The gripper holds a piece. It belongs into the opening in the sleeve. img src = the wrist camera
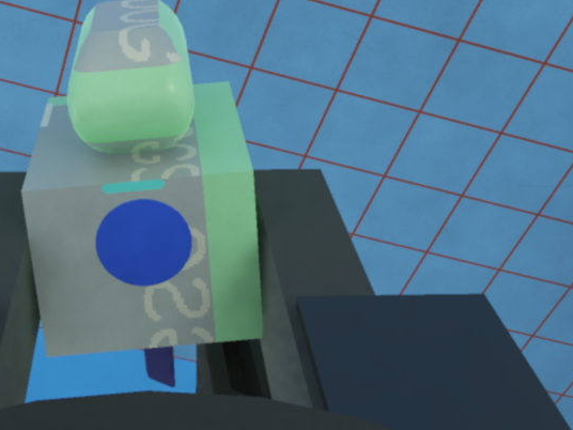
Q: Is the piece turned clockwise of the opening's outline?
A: Yes.
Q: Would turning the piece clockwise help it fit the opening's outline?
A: No.
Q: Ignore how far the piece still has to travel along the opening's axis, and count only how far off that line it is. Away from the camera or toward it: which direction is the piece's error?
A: Toward the camera.
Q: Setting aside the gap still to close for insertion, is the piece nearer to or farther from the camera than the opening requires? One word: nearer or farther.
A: nearer
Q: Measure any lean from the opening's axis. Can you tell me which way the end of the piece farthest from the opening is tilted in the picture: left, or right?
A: Left
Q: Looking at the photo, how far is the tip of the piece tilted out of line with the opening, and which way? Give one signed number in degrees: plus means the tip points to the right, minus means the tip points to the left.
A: 5°
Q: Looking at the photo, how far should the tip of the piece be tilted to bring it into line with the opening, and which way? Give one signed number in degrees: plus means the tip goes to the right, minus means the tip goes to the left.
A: -5°
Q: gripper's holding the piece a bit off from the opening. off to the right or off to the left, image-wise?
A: to the left
